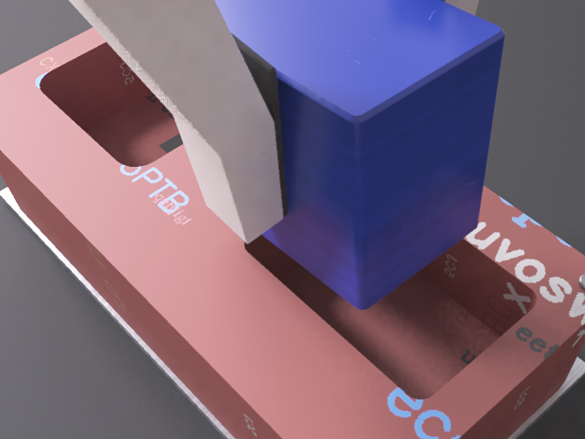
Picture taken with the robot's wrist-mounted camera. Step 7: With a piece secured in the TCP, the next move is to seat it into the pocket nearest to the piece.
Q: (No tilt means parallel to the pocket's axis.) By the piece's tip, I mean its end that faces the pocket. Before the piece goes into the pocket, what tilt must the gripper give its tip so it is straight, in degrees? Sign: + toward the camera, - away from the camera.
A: -5.5°
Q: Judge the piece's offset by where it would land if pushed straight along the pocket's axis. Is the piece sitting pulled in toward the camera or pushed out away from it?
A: Pushed out away from the camera, 9.4 mm.
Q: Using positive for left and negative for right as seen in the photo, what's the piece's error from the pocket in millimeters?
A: +11.2 mm
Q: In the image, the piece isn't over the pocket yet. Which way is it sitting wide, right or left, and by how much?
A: Left, 11.2 mm
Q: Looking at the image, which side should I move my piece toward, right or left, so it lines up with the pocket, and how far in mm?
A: Right, 11.2 mm
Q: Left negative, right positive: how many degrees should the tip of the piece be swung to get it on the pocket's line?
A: -1.8°
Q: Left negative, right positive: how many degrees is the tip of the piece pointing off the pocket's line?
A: 1.8°
